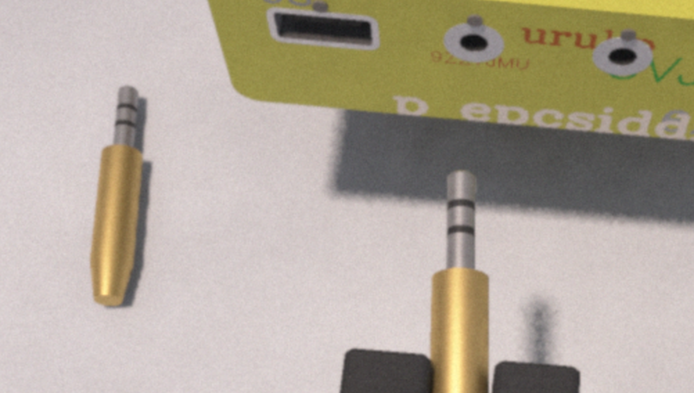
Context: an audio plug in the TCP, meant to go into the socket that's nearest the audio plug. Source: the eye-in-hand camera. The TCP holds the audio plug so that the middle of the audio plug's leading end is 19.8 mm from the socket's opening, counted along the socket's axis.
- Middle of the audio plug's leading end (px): [461, 174]
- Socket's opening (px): [473, 42]
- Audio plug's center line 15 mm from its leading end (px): [460, 286]
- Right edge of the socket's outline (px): [488, 44]
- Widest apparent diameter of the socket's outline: 29 px
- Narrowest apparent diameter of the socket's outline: 18 px
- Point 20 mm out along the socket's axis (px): [461, 173]
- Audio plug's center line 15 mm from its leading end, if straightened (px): [451, 282]
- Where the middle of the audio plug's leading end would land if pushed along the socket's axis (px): [473, 45]
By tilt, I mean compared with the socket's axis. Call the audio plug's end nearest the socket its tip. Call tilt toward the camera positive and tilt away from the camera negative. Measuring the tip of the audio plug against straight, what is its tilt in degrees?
+4°
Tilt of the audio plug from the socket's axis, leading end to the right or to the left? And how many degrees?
4 degrees left
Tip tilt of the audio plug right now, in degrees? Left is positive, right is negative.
+4°
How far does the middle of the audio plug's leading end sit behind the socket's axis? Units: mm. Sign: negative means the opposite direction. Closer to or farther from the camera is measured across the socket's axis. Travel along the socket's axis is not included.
0.6
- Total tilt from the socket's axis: 6 degrees
